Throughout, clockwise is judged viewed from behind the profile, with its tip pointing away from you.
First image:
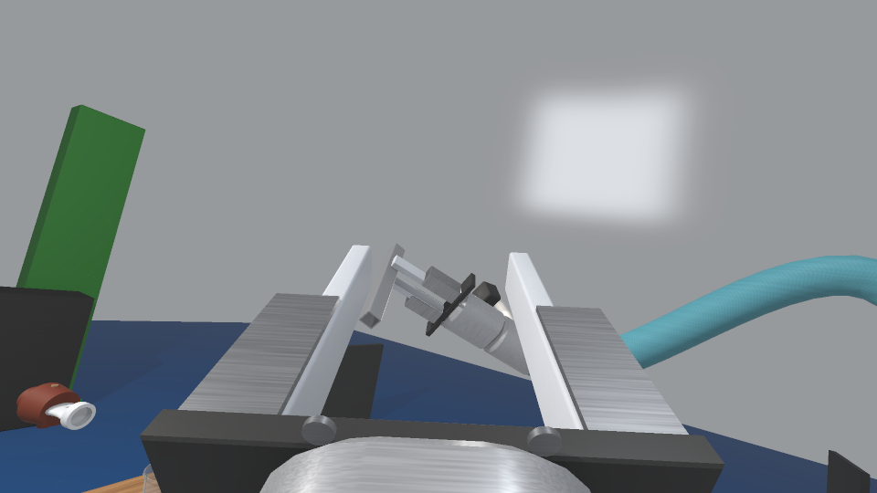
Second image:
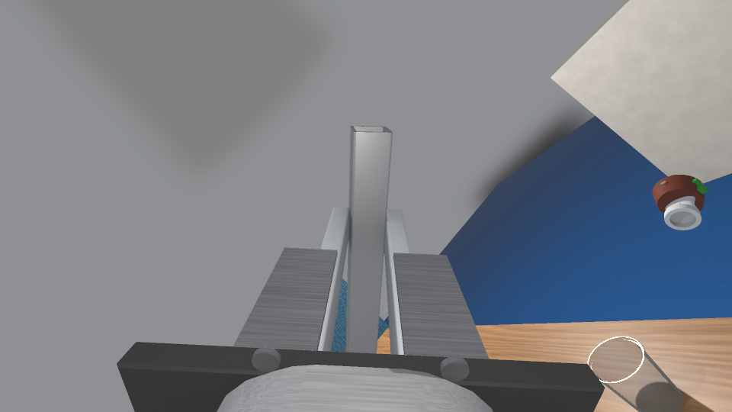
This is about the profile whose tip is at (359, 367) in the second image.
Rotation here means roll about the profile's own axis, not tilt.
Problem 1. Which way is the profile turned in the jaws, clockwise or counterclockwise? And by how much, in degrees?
Counterclockwise, 9 degrees
